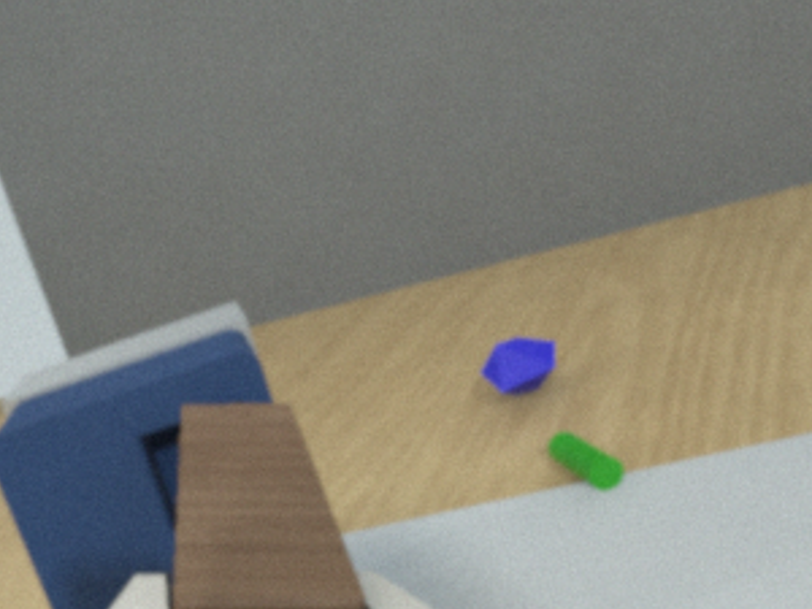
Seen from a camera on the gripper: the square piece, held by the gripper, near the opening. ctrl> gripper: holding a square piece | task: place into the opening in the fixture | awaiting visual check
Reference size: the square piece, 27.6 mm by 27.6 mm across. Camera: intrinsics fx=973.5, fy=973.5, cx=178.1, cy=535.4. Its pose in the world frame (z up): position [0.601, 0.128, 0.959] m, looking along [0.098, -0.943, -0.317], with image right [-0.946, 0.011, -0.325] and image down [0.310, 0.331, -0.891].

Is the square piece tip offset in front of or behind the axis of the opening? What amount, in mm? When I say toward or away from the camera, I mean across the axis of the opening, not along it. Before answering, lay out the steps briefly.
Leading end at (235, 454), opening at (206, 470)
Gap along the axis ≈ 6.2 mm
Pushed straight in, it lands at (233, 448)
Its miss has a component of 15.4 px toward the viewer
Scale that way ≈ 3.61 px/mm
Offset = 15.4 / 3.61 = 4.3 mm
=> 4.3 mm in front
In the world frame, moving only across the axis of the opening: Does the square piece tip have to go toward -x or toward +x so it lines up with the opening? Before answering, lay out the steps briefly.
Move to the right ≈ -8.2 mm, along [-0.99, 0.00, -0.13]
Move away from the viewer ≈ 4.3 mm, along [0.13, 0.00, -0.99]
x: -8.2 × -0.99 + 4.3 × 0.13 = 8.7 mm
=> +x
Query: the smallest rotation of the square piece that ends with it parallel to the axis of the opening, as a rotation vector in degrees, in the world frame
[2, 0, 2]
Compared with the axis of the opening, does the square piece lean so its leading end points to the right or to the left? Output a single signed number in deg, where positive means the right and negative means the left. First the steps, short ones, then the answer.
Leading end at (235, 454)
50 mm back along its center line: (244, 522)
If it were straight, that would be at (250, 514)
The difference has a component of 7.5 px to the left
At about 4.72 px/mm, that's 7.5 / 4.72 = 1.6 mm
Its rear end leans asin(1.6 / 50) = 2° that way, so its leading end points to the right
=> 2
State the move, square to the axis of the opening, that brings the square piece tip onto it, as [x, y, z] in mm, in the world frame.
[8.7, 0.0, -3.2]
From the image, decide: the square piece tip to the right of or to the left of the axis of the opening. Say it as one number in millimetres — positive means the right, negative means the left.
8.2
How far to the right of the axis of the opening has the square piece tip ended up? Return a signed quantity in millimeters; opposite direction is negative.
8.2
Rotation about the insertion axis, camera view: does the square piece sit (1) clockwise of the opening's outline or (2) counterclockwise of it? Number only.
1
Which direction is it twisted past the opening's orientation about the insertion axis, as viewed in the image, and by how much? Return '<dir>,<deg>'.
clockwise,19
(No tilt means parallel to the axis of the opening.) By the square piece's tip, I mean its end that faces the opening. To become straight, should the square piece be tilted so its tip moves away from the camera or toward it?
It should be tilted so its tip moves away from the camera.
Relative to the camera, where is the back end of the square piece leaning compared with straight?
Away from the camera
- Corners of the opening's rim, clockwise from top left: (140, 438), (240, 404), (271, 500), (174, 532)
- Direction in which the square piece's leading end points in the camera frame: [0.01, -0.37, 0.93]
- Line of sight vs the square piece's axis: 17°
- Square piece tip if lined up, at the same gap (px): (207, 476)
